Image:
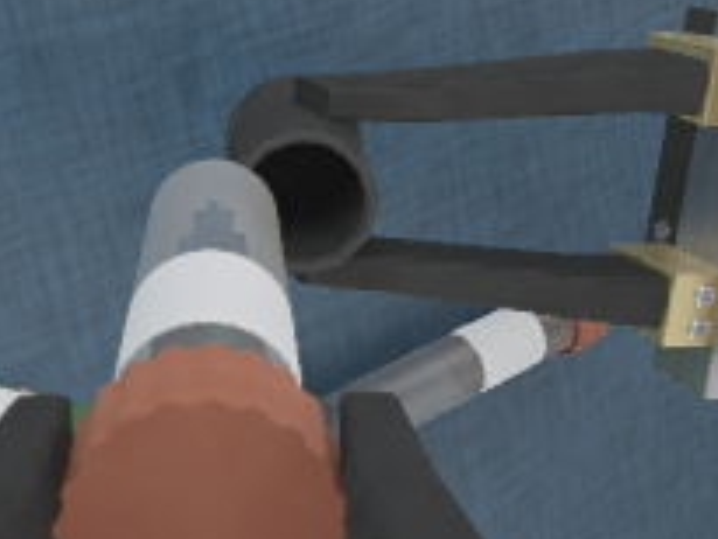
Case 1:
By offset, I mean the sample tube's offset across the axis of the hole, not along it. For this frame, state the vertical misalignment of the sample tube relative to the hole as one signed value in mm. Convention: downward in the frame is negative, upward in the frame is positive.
+3.5 mm
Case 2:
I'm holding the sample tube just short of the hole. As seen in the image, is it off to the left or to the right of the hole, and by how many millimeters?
To the left, 16.3 mm
